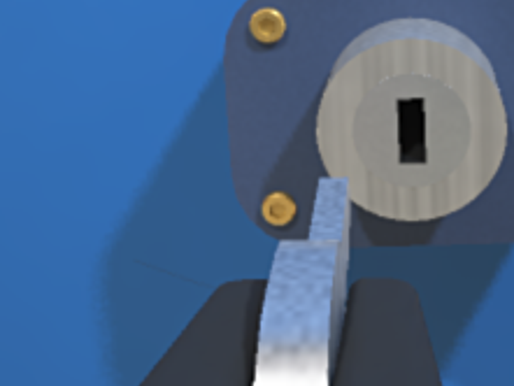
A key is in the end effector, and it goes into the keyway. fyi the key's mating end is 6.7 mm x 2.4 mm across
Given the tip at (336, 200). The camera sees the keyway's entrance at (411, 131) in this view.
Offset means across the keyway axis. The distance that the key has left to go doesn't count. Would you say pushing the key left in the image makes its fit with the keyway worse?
Yes
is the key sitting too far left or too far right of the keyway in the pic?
too far left
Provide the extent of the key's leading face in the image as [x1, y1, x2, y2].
[322, 189, 350, 212]
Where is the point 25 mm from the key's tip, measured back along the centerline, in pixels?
(316, 364)
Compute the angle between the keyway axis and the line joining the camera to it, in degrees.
19 degrees
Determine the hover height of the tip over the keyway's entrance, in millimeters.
19.0 mm
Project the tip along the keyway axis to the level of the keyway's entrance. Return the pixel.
(351, 130)
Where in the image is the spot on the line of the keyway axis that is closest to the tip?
(410, 202)
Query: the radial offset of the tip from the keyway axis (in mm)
6.4 mm
